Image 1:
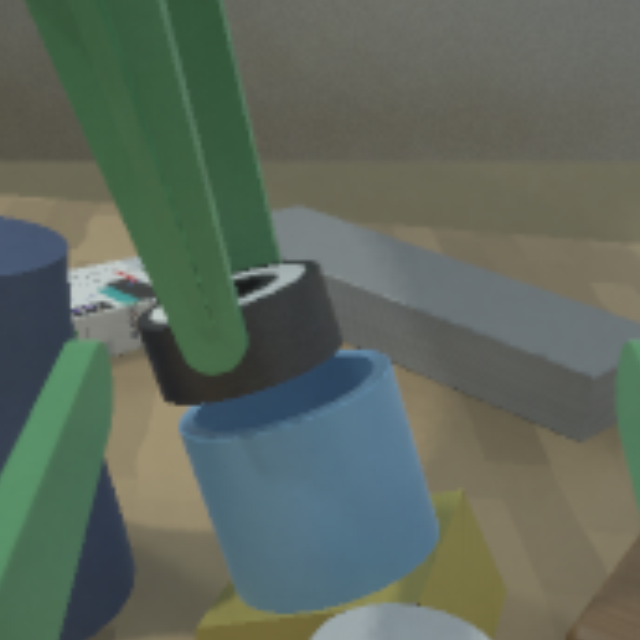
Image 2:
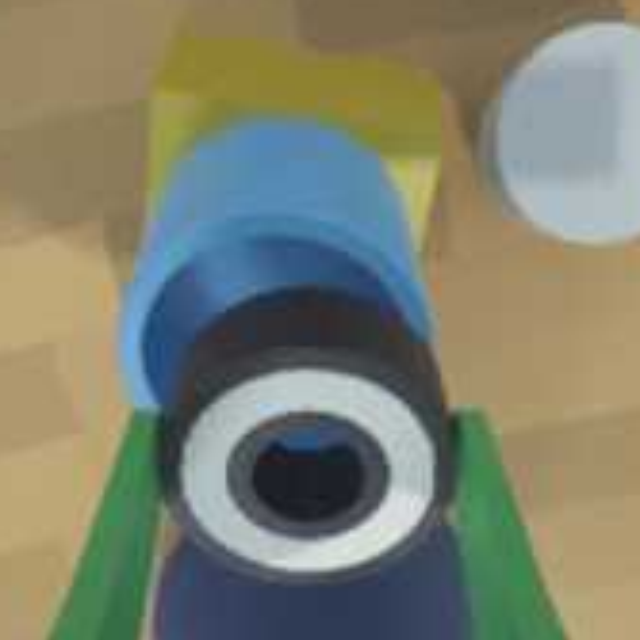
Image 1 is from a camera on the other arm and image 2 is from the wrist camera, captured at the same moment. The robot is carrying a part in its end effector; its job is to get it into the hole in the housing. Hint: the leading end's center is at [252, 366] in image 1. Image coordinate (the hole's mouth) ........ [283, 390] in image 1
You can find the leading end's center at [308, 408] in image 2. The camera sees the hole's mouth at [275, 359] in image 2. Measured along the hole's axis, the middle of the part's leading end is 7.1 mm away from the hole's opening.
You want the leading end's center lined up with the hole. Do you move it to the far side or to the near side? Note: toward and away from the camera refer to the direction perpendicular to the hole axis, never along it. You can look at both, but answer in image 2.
Near side
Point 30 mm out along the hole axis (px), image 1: [233, 236]
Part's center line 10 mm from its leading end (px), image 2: [308, 455]
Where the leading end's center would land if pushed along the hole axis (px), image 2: [308, 379]
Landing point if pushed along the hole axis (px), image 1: [264, 402]
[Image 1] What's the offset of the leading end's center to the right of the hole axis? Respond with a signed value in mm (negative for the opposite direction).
-4
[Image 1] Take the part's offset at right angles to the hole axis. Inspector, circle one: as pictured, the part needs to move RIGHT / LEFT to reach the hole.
Right
